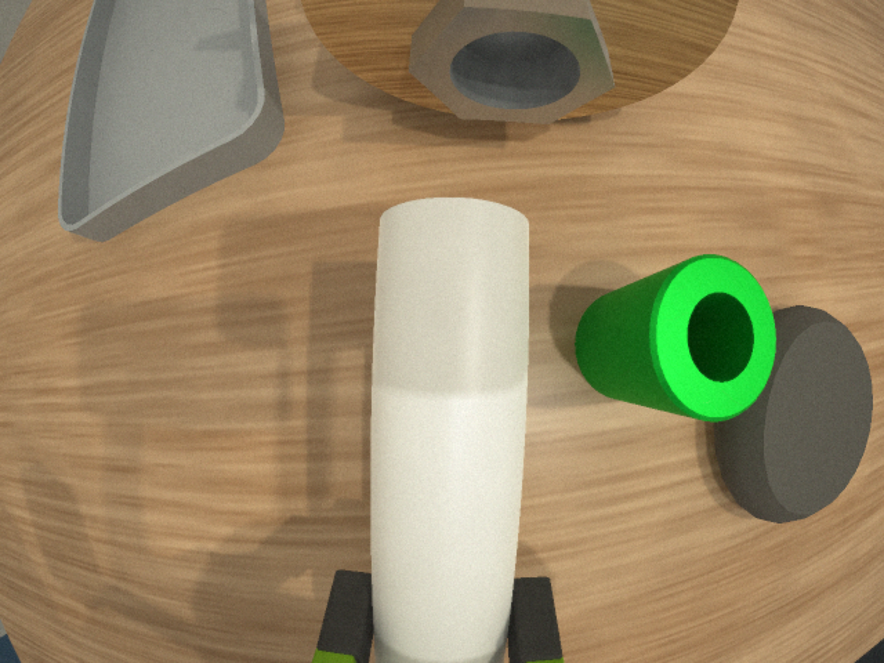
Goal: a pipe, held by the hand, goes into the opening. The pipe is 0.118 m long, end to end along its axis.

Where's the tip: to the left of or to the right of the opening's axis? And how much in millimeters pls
Left, 14.1 mm
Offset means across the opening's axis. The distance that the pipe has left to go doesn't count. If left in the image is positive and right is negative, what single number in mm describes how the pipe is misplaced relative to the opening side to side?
+14.1 mm
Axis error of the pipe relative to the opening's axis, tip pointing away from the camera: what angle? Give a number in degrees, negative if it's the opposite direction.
0
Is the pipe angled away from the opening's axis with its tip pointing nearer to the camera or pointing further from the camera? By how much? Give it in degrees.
0°
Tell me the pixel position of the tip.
[454, 224]
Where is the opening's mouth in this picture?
[515, 74]
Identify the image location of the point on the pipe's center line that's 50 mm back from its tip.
[447, 462]
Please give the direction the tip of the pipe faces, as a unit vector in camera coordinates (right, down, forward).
[0.03, -1.00, 0.06]
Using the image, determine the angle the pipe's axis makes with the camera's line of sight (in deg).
72°
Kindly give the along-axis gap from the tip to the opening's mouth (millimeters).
40.7 mm
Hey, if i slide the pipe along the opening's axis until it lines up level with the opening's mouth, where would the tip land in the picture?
[457, 74]
